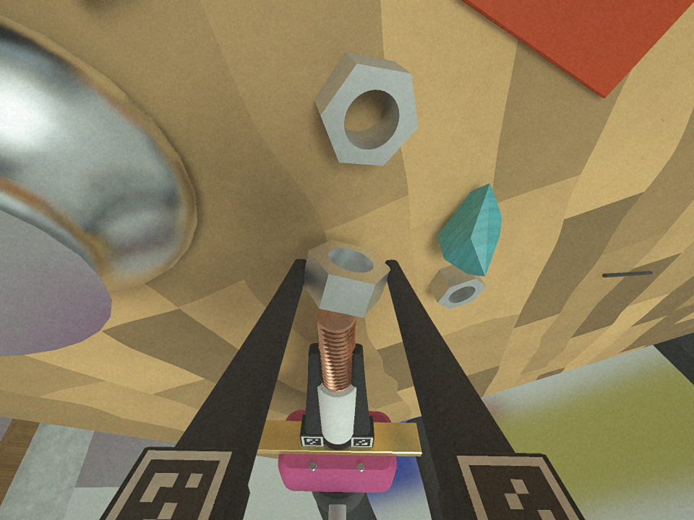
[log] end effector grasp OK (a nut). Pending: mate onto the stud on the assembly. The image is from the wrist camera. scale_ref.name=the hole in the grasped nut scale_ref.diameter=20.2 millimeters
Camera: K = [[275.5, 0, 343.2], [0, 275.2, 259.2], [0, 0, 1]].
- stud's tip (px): (336, 315)
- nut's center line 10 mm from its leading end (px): (346, 273)
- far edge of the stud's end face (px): (336, 302)
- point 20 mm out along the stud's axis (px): (335, 283)
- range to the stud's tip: 13.7 cm

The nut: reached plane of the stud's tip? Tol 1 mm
no
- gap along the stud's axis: 14.6 mm
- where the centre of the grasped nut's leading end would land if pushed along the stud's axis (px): (341, 313)

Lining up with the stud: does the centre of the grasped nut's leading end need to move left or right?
left

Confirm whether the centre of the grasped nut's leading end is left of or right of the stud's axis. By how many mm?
right, 2.5 mm

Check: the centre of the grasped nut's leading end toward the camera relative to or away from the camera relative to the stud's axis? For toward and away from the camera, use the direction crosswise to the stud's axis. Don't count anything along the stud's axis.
away

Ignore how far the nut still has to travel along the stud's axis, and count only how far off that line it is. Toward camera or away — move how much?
1.1 mm toward the camera.

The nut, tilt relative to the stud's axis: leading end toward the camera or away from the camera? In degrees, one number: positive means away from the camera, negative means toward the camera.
-7.2

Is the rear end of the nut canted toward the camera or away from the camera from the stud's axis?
away

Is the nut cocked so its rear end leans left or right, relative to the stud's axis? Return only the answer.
right
